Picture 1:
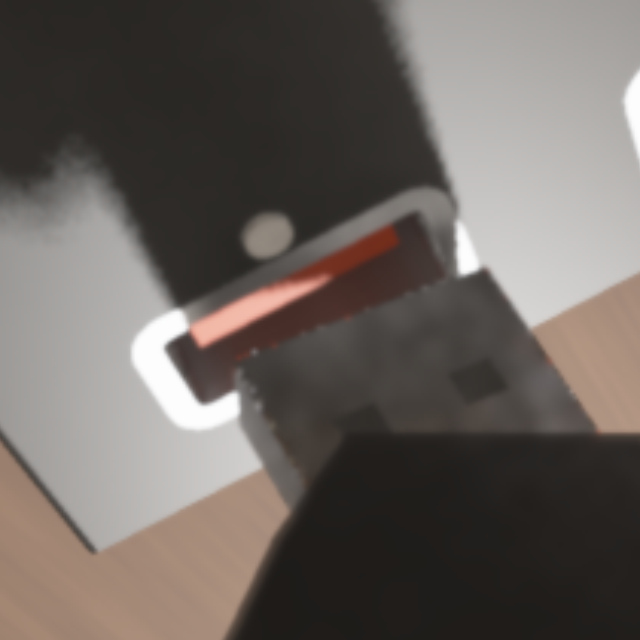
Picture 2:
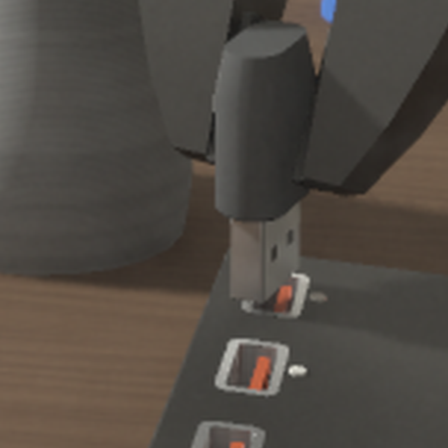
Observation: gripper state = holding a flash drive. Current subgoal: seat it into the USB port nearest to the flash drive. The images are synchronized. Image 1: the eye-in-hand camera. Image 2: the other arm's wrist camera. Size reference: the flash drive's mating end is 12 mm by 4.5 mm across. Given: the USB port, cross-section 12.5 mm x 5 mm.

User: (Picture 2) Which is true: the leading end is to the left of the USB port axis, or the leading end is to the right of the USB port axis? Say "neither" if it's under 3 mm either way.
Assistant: neither

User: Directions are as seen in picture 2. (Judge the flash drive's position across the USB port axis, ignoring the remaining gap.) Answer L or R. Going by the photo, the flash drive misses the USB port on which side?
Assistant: L

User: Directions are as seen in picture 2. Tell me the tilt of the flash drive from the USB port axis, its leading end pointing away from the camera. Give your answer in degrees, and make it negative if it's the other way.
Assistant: 4.1

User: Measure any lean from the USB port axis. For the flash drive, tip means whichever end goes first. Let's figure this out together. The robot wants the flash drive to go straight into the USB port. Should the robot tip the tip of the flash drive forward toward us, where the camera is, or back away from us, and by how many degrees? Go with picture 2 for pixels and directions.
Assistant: Forward toward us, 4.1 degrees.

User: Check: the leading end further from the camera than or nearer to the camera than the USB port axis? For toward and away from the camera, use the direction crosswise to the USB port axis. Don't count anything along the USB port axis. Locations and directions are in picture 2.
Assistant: Nearer

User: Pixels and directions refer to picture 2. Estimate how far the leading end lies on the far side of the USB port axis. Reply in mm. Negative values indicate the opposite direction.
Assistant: -1.3

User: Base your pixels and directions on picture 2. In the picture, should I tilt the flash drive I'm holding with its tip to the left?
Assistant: Yes

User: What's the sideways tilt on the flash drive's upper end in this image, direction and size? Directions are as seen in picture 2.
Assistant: Left, 4.8°

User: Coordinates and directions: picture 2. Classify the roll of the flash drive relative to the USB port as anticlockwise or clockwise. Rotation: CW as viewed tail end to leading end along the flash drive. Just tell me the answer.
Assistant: Clockwise

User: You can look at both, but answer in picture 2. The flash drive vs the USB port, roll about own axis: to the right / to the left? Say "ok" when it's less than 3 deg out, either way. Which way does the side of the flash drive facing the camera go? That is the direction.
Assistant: Left
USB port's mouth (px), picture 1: (308, 310)
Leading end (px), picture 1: (361, 343)
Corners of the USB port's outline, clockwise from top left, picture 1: (156, 343), (421, 205), (453, 279), (200, 410)
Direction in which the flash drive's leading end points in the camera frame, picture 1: [-0.47, -0.78, 0.42]
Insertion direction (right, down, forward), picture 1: [-0.38, -0.78, 0.49]
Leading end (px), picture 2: (265, 282)
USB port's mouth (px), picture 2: (276, 293)
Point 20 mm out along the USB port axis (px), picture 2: (290, 146)
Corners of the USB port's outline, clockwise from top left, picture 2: (263, 273), (301, 277), (290, 314), (250, 309)
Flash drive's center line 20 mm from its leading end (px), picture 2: (265, 138)
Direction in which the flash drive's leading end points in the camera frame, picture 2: [0.04, 0.91, 0.42]
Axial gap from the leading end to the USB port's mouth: 1.8 mm
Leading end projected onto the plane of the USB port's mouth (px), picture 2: (264, 295)
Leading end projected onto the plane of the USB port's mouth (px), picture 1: (346, 314)

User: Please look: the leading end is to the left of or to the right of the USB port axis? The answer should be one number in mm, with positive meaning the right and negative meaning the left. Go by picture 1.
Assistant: 1.4
